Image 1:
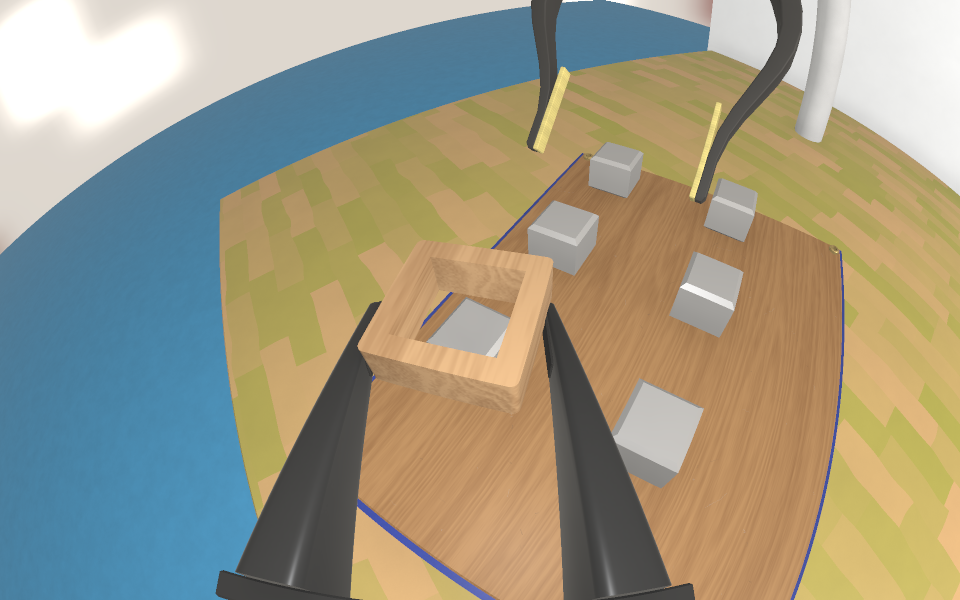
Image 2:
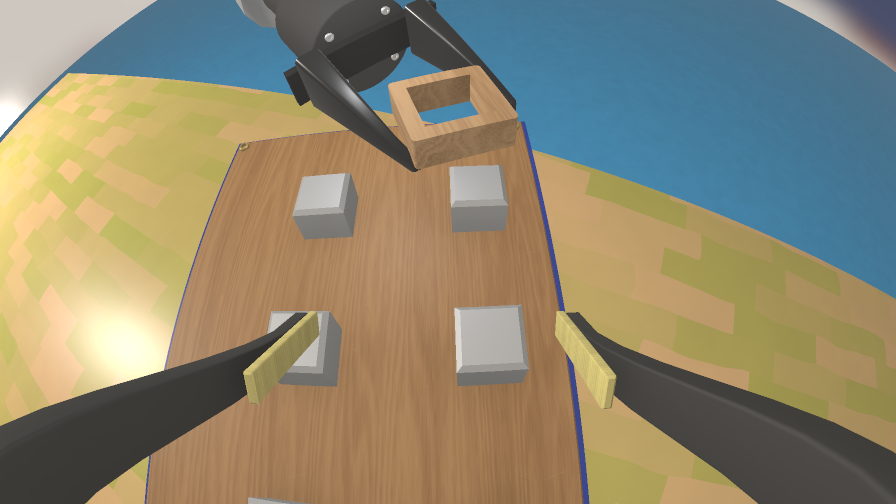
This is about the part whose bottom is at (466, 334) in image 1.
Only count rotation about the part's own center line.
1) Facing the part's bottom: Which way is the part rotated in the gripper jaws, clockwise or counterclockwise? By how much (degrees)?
Counterclockwise, 18 deg
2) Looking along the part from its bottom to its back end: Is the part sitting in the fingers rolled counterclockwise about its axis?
Yes
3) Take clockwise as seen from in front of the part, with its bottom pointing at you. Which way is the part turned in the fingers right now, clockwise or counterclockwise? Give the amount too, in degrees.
Counterclockwise, 18 deg
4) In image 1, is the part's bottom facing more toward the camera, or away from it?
Away
